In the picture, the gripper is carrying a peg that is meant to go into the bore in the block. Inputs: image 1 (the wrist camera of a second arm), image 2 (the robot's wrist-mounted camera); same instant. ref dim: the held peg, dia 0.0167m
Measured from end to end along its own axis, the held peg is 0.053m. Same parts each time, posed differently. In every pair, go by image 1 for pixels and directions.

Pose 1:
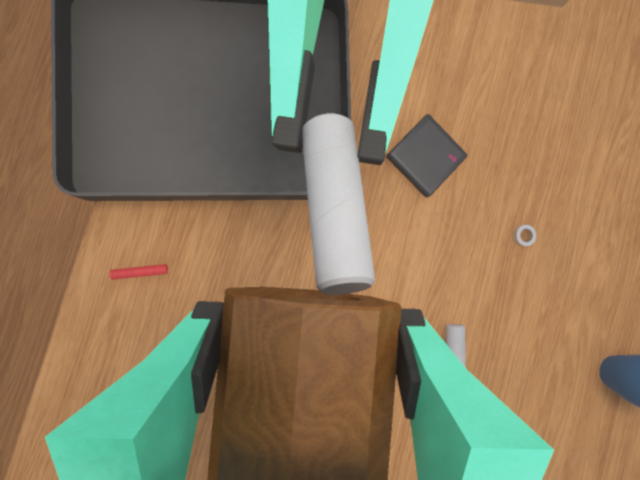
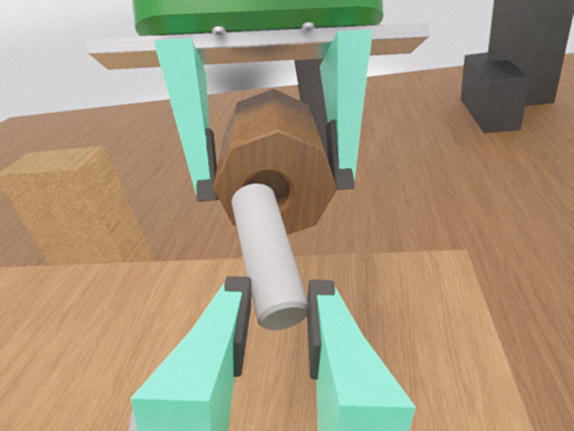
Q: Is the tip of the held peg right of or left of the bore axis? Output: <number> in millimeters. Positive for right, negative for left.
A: 6
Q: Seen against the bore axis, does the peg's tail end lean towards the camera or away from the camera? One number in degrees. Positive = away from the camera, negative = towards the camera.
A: 16
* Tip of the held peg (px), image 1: (346, 288)
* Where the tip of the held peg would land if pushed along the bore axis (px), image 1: (345, 297)
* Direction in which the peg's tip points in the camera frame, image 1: [0.10, 0.94, -0.32]

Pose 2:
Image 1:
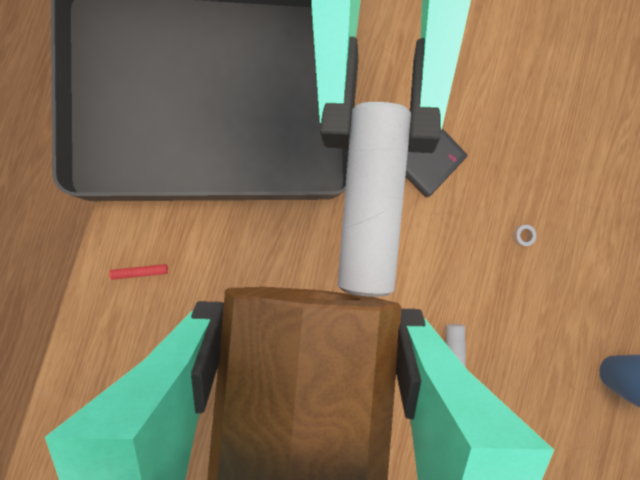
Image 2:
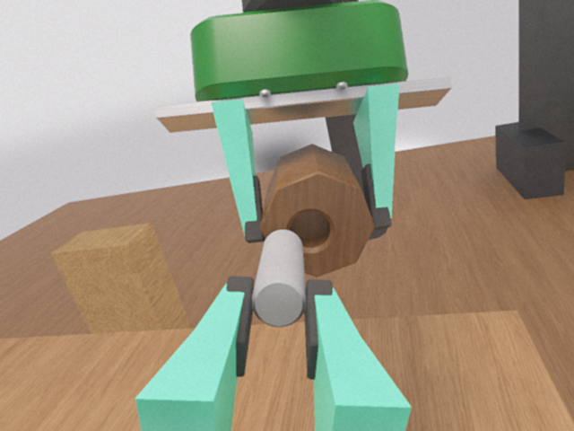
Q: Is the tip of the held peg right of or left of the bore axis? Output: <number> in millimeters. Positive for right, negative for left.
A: 12
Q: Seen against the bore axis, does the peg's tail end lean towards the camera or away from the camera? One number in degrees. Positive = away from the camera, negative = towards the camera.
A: -7
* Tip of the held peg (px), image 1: (365, 291)
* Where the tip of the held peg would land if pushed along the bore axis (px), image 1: (364, 297)
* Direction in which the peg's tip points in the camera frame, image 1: [-0.08, 0.99, 0.09]

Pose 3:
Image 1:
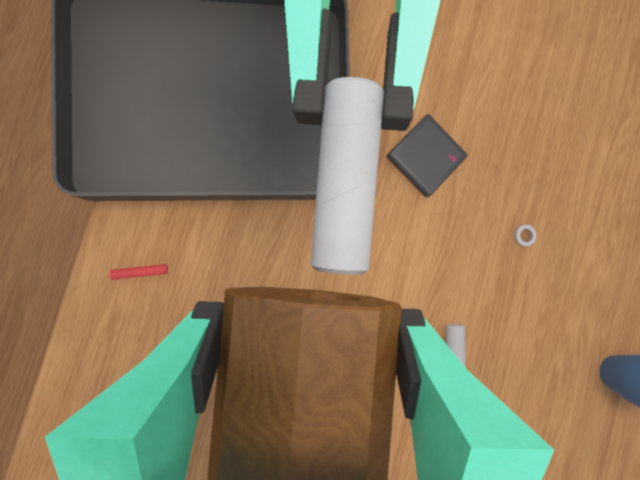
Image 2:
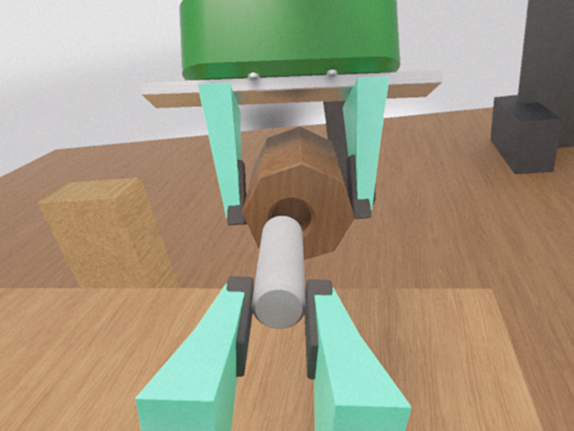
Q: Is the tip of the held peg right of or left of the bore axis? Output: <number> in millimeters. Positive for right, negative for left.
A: 4
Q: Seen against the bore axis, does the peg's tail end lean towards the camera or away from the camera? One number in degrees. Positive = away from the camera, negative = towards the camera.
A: -4
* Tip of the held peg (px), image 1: (339, 271)
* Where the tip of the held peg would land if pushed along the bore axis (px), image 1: (337, 296)
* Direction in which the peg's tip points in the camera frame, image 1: [-0.08, 1.00, 0.03]

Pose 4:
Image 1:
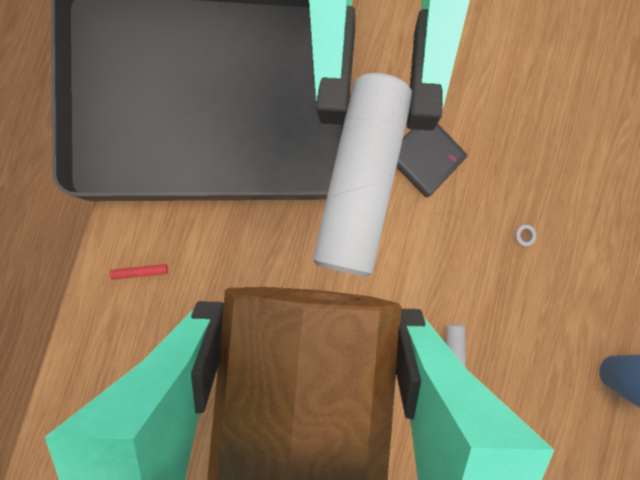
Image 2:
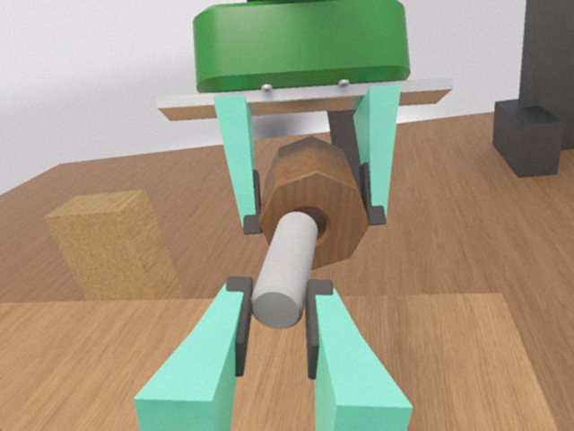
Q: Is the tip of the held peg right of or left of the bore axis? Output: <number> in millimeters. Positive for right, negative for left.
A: 4
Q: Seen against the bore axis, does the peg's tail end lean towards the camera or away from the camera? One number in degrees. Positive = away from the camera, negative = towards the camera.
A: 0
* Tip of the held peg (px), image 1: (341, 270)
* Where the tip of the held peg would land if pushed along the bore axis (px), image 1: (339, 298)
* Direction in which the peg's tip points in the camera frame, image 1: [-0.22, 0.97, -0.04]

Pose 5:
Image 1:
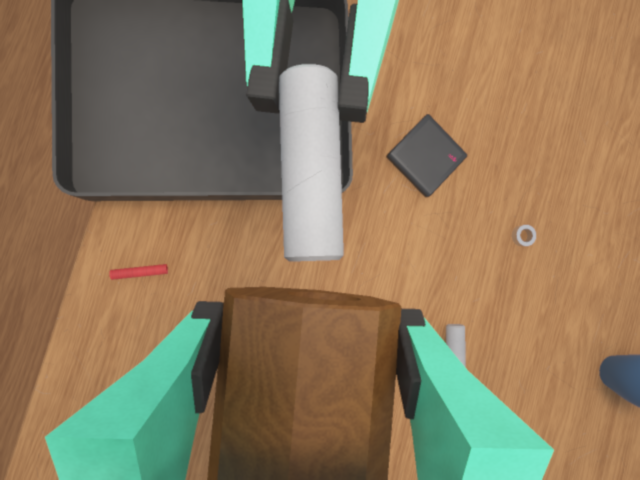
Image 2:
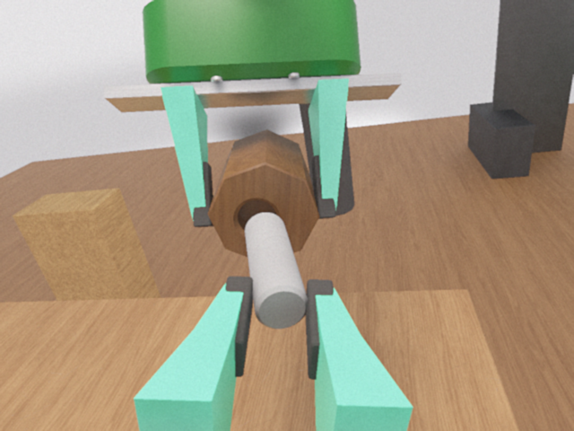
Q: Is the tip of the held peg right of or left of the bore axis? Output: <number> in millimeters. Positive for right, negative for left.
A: -4
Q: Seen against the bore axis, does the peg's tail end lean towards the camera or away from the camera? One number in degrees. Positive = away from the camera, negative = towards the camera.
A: 0
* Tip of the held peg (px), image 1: (314, 260)
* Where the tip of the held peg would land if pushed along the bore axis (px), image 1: (311, 294)
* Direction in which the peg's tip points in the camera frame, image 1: [0.03, 1.00, -0.04]

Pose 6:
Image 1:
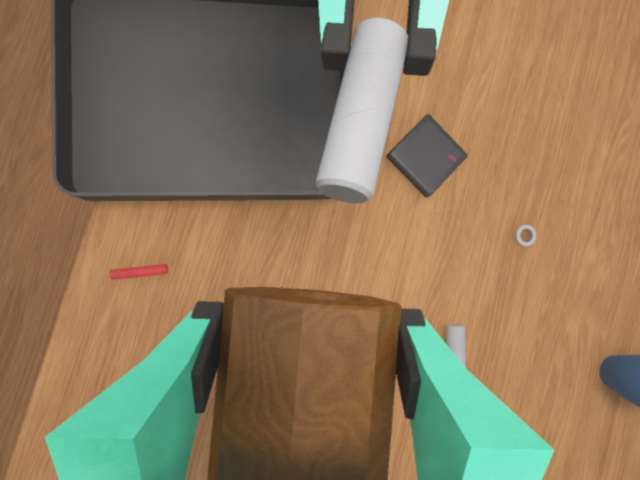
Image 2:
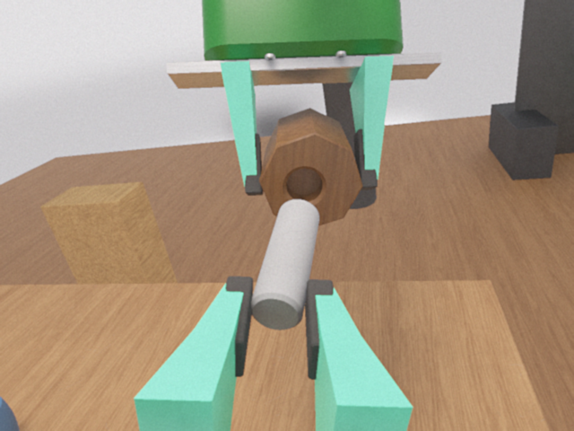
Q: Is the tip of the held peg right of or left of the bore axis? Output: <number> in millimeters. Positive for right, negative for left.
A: 3
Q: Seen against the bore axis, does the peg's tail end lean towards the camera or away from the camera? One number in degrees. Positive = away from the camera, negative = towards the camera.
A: 10
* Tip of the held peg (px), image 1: (343, 194)
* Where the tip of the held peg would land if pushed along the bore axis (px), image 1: (334, 296)
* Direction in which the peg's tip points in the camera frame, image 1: [-0.24, 0.95, -0.20]
